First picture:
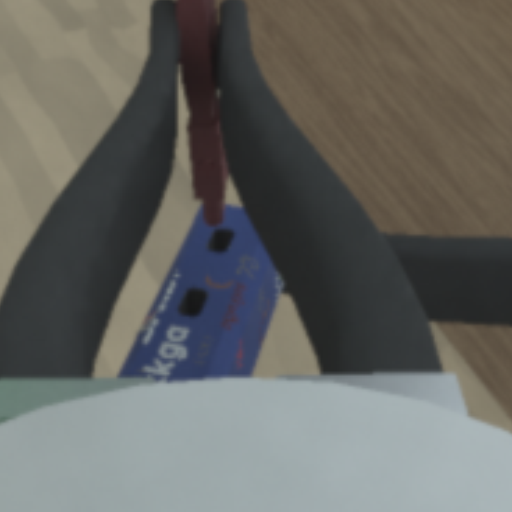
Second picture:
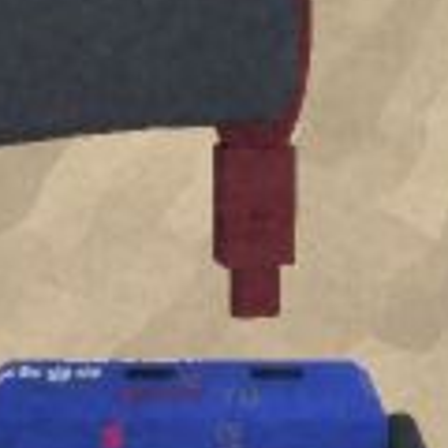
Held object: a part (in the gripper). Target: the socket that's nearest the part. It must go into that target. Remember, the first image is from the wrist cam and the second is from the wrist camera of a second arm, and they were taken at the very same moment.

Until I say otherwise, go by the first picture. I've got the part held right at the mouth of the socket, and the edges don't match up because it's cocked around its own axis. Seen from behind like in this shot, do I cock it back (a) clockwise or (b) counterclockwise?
a
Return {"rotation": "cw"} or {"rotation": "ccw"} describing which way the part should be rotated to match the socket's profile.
{"rotation": "cw"}
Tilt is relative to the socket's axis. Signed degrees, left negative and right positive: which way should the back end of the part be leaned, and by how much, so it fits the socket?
+3°
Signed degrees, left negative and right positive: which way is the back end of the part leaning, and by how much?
-3°
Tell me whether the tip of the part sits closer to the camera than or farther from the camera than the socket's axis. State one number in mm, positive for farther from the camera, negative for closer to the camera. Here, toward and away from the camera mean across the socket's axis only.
-3
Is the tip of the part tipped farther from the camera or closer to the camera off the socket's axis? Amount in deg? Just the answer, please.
0 deg
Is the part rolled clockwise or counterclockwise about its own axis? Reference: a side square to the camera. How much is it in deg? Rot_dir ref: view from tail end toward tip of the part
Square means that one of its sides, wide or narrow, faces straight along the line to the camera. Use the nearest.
Hard to tell from this view: probably between 22 deg clockwise and 8 deg counterclockwise. I'd look again from closer, or from another side.
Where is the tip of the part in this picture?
(214, 215)
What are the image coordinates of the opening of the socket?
(220, 240)
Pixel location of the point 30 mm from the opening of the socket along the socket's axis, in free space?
(216, 95)
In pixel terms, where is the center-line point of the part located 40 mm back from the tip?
(196, 12)
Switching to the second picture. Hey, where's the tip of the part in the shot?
(254, 314)
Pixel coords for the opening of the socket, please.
(277, 373)
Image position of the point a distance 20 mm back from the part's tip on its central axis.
(254, 153)
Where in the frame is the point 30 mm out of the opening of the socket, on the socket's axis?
(282, 135)
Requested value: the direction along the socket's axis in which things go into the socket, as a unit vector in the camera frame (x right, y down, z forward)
[0.00, 0.97, 0.24]
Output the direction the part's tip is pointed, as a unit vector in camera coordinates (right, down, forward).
[0.01, 0.98, 0.19]
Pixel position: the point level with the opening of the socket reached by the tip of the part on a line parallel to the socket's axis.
(253, 373)
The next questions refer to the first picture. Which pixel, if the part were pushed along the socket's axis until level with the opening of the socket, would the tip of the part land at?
(215, 250)
